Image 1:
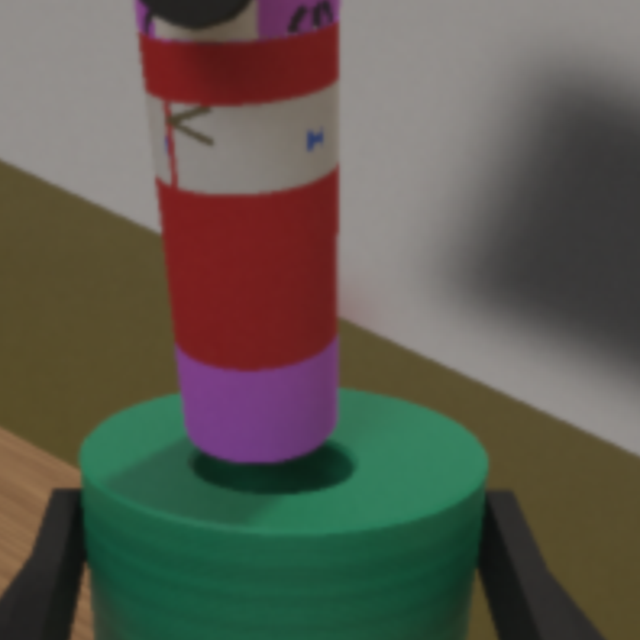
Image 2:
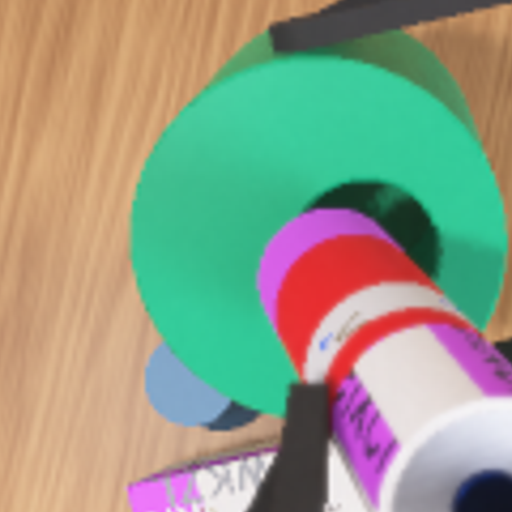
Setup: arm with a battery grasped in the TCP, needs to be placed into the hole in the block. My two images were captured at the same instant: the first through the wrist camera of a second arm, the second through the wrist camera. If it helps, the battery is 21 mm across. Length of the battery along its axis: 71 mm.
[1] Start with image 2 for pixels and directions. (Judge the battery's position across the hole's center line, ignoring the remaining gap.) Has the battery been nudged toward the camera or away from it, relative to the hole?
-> Away from it
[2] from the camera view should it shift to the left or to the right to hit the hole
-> to the right
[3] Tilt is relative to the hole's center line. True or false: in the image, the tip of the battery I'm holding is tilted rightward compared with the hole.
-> False
